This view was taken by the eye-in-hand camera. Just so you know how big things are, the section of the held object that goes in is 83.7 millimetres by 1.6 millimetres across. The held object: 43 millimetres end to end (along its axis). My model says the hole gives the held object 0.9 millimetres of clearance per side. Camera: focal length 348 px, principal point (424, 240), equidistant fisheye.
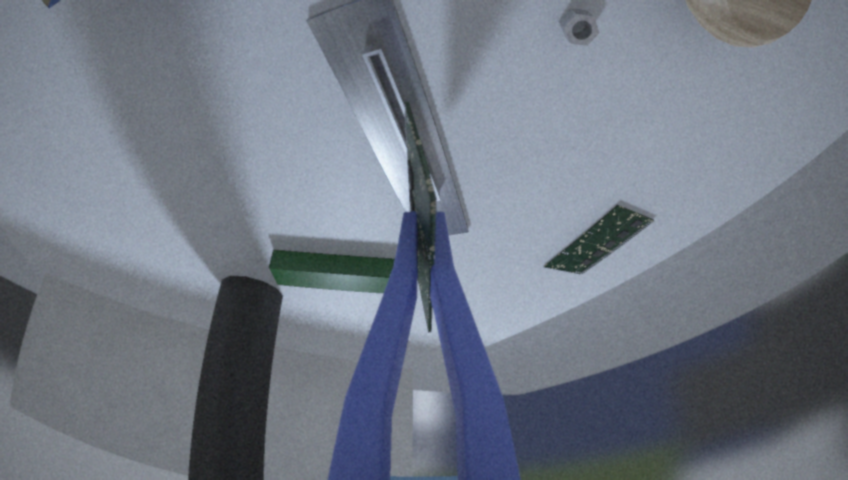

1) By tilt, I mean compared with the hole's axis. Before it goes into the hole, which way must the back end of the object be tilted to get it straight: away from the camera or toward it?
The back end must be tilted 4° away from the camera.
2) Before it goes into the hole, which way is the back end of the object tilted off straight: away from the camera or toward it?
The back end is tilted 4° toward the camera.
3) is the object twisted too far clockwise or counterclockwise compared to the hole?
clockwise
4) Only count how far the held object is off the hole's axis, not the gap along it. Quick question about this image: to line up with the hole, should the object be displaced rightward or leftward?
It should be displaced leftward.
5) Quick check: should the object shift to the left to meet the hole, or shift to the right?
It should shift to the left.
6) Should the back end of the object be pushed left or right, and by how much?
Left, 10°
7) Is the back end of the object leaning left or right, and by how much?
Right, 10°
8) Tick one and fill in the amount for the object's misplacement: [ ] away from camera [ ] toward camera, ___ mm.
Away from camera, 5 mm
